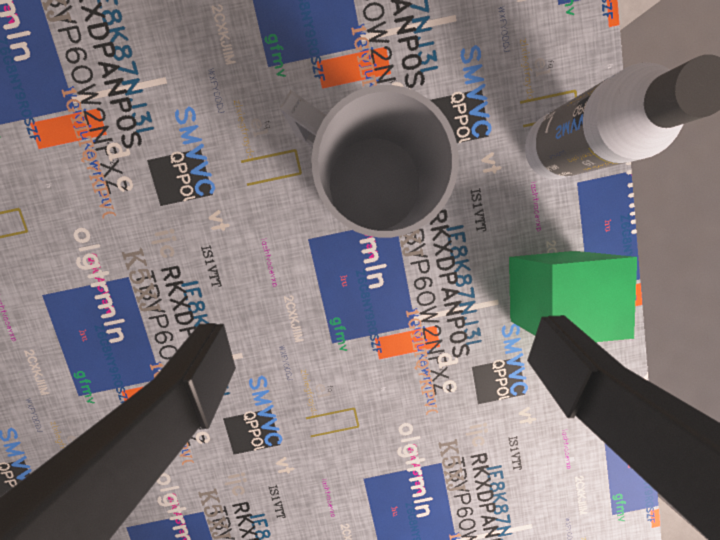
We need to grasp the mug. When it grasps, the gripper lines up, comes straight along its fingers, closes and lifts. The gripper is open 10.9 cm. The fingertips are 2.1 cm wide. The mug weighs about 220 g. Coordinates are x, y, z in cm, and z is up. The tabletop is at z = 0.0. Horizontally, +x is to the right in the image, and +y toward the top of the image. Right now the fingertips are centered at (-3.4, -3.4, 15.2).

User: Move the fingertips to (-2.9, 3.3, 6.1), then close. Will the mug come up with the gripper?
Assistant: Yes.

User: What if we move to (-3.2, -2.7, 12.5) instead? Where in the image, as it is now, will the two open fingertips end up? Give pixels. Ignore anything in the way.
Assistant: (260, 306) and (503, 301)

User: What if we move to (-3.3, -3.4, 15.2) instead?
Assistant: (233, 346) and (536, 338)

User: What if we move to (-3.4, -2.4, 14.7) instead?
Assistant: (234, 315) and (527, 309)

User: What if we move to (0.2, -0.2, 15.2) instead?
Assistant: (332, 256) and (643, 251)

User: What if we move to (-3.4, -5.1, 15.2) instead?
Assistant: (233, 390) and (529, 382)

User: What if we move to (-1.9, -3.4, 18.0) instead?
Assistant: (248, 386) and (650, 375)

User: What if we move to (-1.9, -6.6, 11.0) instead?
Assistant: (297, 374) and (509, 368)
